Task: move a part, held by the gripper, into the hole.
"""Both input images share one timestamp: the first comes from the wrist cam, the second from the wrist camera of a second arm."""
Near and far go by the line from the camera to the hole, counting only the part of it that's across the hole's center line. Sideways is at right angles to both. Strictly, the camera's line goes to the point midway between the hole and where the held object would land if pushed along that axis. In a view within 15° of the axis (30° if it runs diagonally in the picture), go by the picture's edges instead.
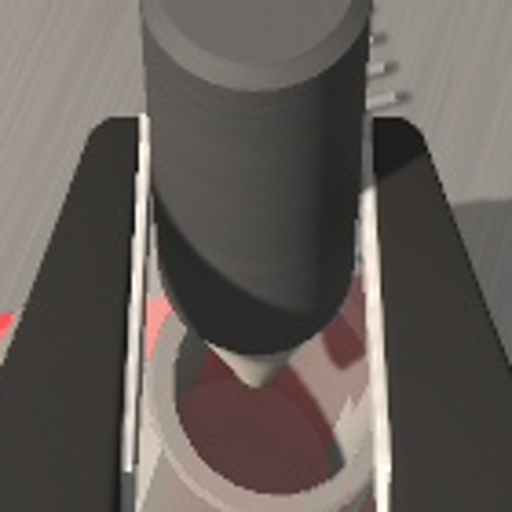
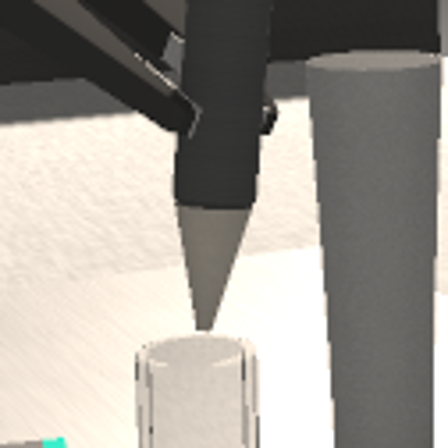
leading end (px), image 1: (255, 369)
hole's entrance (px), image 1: (273, 386)
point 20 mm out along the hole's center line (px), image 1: (319, 272)
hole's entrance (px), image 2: (195, 350)
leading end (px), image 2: (204, 330)
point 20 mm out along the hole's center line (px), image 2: (191, 219)
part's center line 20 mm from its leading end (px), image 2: (214, 197)
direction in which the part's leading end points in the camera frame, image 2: [-0.07, 1.00, -0.03]
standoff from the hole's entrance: 2.7 mm
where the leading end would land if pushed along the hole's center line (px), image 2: (204, 347)
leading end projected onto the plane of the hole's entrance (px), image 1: (250, 384)
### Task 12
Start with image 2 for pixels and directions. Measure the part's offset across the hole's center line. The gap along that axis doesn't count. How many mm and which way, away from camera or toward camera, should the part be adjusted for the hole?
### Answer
1.0 mm toward the camera.
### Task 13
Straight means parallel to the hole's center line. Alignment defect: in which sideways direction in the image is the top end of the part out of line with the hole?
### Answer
Right
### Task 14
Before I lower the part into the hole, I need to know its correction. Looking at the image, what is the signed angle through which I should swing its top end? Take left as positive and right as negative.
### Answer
6°
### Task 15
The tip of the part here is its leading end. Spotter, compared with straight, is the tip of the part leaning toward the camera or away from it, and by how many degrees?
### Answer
Toward the camera, 6°
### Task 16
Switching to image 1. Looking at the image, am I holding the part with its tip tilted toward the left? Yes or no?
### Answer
No
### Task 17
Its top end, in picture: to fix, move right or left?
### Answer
right
